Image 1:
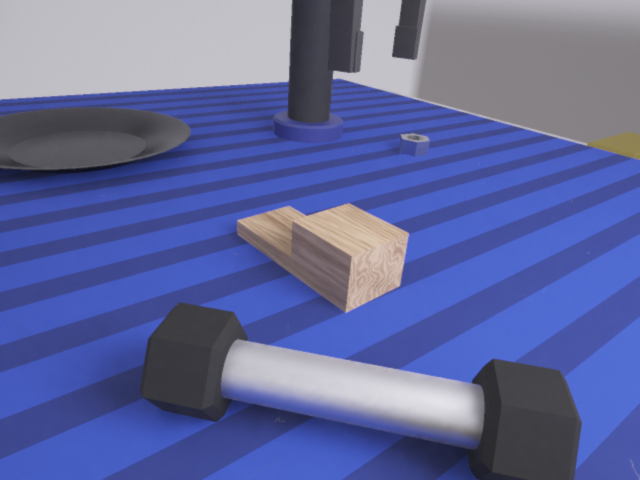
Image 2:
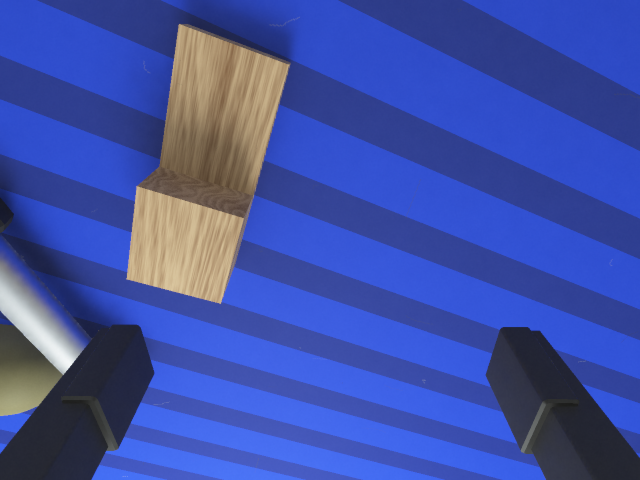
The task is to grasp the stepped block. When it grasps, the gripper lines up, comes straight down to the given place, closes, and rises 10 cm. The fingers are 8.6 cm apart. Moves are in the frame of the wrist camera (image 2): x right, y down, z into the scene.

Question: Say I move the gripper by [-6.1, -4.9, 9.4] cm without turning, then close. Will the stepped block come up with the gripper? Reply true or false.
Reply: true
